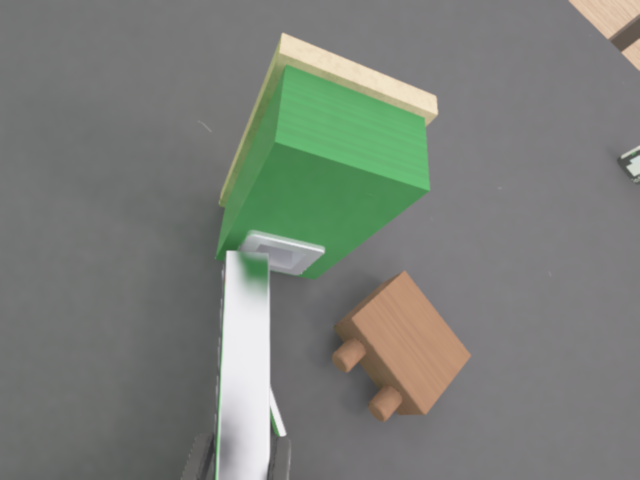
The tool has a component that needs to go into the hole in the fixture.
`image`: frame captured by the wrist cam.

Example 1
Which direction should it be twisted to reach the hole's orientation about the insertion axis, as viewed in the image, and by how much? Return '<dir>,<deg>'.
clockwise,6.8

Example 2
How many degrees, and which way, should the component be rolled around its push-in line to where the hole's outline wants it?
6.8° clockwise.

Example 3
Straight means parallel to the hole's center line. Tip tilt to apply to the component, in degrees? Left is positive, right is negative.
-6.7°

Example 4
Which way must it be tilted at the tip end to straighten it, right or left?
right

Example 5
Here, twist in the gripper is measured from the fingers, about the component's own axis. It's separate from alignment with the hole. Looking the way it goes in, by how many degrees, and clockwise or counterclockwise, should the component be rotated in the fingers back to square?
It should be rotated 15.5° counterclockwise back to square.

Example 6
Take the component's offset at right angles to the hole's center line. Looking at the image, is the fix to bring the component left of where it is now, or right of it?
The fix is to bring it right.

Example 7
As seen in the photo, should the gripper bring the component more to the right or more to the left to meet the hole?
It should bring it more to the right.

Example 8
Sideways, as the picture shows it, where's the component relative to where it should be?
Too far left
